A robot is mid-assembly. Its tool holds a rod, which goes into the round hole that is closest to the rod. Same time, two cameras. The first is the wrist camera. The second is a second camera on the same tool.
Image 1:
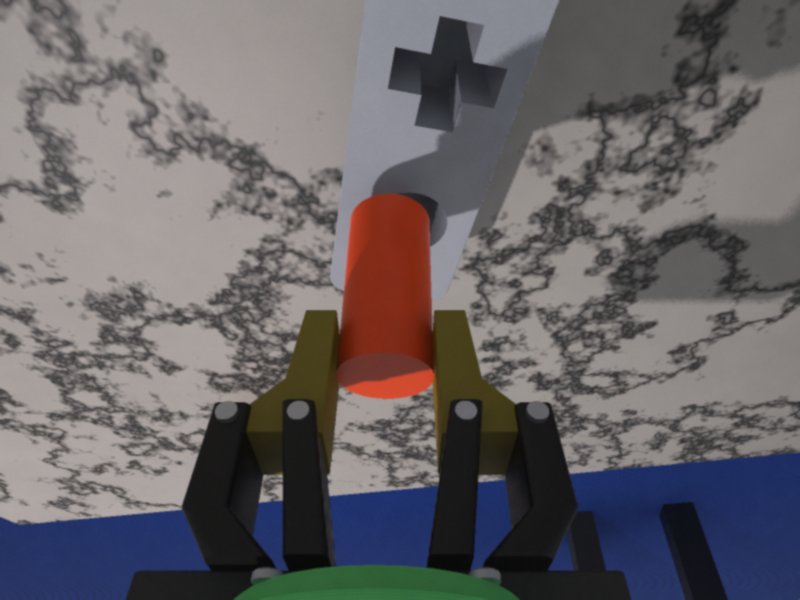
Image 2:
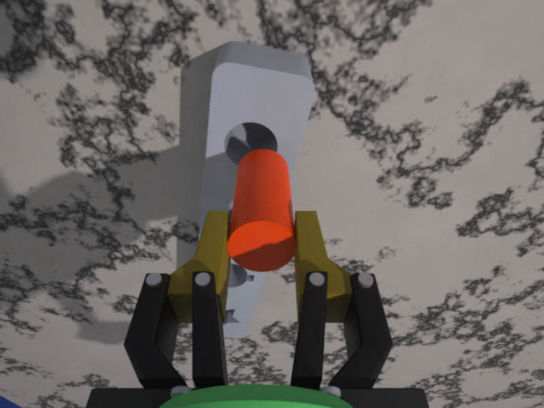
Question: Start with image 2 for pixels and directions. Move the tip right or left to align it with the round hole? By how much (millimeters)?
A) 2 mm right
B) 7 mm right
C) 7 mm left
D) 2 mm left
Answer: C

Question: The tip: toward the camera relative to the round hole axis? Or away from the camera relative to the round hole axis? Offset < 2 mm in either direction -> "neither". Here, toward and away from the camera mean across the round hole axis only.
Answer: Away

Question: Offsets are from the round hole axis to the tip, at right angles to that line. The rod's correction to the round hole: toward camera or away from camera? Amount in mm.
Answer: Toward camera, 8 mm.

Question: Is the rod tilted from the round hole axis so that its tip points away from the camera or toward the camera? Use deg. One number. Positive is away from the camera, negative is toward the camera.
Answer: +5

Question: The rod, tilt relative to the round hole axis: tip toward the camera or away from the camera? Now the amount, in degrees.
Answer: Away, 5 degrees
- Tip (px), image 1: (389, 223)
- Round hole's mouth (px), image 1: (408, 224)
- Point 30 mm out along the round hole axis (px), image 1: (409, 288)
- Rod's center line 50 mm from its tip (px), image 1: (385, 361)
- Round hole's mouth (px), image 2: (251, 146)
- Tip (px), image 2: (263, 172)
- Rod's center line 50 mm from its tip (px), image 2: (262, 239)
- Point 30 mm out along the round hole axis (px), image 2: (248, 182)
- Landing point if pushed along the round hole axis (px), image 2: (263, 161)
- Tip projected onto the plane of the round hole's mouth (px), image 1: (390, 203)

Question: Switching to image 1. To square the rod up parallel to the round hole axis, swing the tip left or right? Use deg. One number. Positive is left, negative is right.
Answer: 0

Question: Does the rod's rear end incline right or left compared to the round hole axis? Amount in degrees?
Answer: 0 degrees
